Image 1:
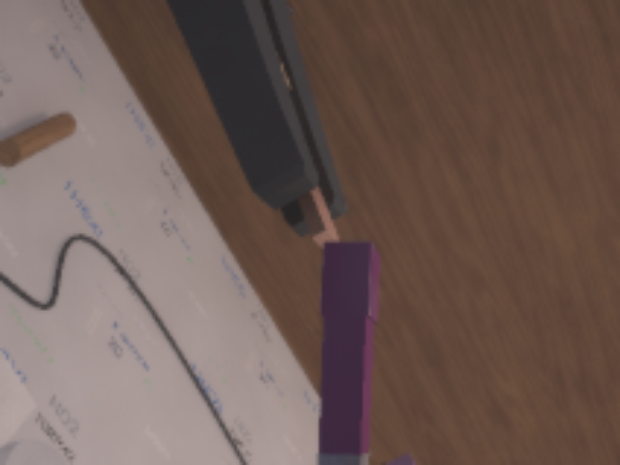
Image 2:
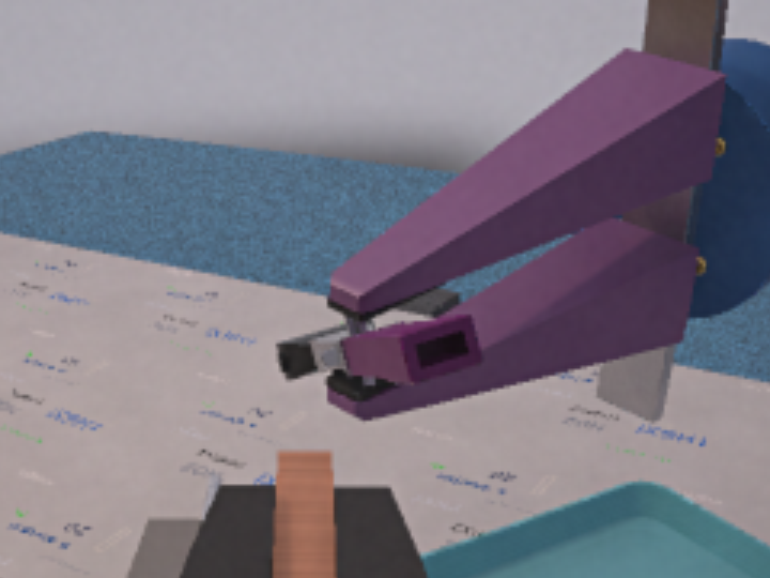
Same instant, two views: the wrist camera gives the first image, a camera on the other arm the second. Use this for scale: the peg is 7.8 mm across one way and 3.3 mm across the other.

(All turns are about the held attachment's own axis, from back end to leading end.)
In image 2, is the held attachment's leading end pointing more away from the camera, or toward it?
Toward
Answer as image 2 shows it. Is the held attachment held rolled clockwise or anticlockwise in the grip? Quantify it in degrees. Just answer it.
Anticlockwise, 9°
